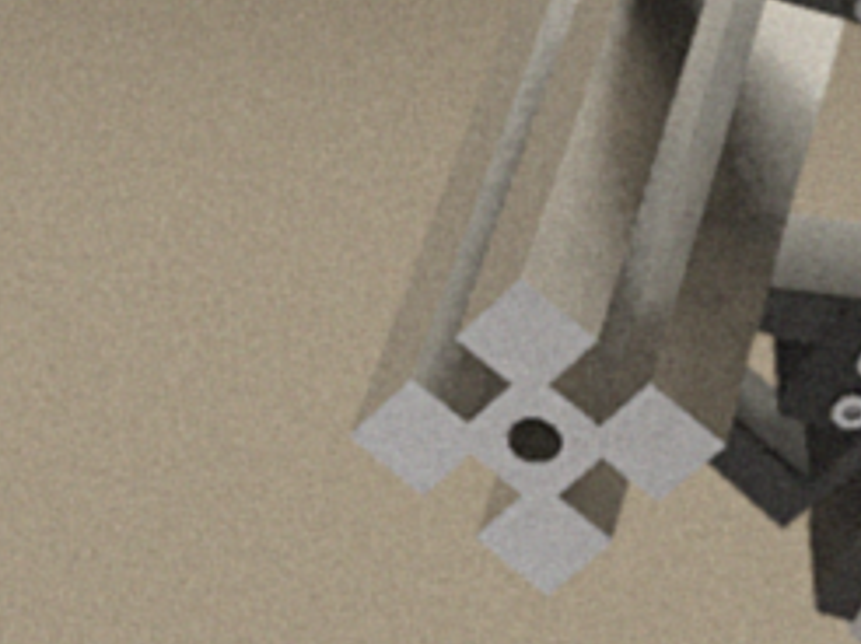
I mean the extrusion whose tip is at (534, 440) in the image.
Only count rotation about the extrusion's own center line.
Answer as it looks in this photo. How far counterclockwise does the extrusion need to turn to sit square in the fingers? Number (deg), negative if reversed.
+20

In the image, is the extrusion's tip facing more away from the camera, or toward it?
toward

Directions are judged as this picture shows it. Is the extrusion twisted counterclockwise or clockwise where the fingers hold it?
clockwise

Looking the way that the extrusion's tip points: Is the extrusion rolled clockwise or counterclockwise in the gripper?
counterclockwise
